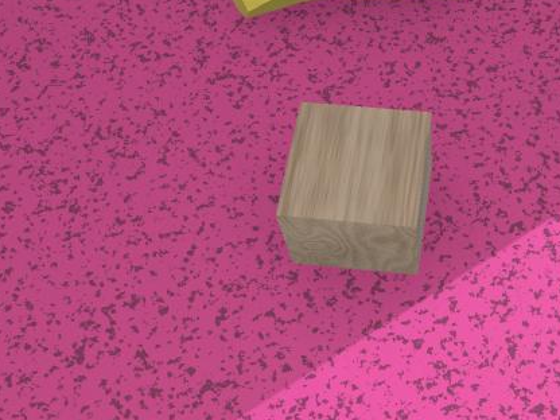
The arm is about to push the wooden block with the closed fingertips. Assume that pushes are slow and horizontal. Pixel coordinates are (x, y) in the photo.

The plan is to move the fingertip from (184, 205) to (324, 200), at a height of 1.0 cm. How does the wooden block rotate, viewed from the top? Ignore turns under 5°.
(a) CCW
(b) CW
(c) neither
c
